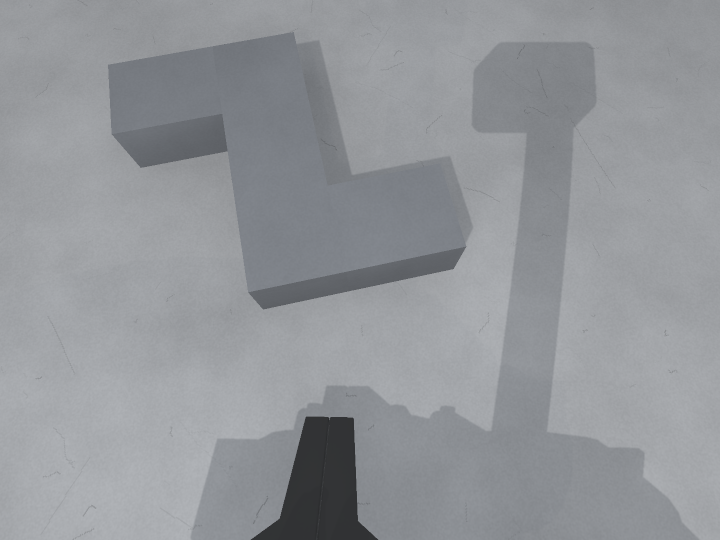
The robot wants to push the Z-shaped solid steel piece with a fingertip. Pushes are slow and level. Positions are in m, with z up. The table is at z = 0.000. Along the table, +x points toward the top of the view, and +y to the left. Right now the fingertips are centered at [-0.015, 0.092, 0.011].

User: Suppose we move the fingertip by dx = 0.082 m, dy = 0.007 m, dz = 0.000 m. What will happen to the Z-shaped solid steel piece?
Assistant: It slides, and turns counterclockwise by about 5° (seen from above).
